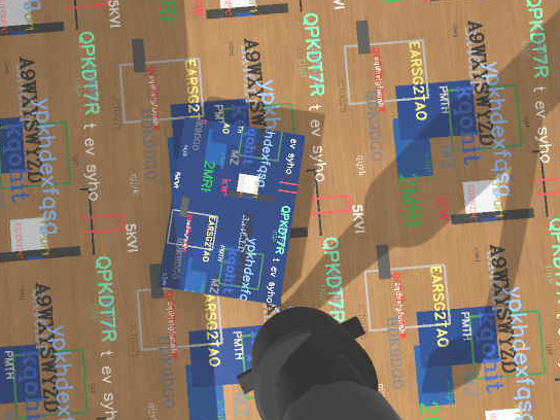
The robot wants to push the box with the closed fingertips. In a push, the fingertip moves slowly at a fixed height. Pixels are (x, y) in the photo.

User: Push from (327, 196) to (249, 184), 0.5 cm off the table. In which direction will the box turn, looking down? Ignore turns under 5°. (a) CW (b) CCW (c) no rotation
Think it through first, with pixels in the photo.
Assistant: In the photo, it goes mostly left.
The center of mass is at (232, 210).
The push's line passes above the center of mass.
Pushing left, above the center of mass, turns it counterclockwise.
Answer: b
